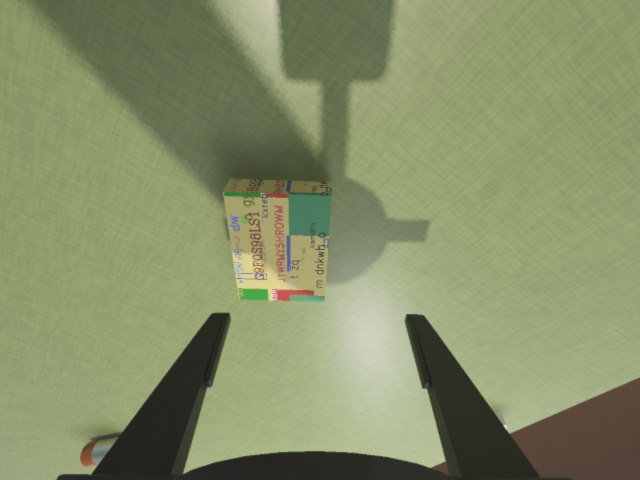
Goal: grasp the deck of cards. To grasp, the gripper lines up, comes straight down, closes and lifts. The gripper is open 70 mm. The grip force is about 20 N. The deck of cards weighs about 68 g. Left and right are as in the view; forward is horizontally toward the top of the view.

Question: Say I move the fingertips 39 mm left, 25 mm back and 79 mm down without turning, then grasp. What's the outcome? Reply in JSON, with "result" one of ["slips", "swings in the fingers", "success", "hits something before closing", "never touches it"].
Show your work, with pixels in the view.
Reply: Open fingertips: [204, 247] and [312, 248]
Their height above the table: 11 mm
Way in: a finger hits the deck of cards at [314, 251].
Answer: {"result": "hits something before closing"}

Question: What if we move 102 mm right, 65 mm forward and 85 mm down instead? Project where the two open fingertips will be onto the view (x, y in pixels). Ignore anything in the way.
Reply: [453, 95] and [594, 97]

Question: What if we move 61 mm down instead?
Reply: [255, 230] and [381, 231]
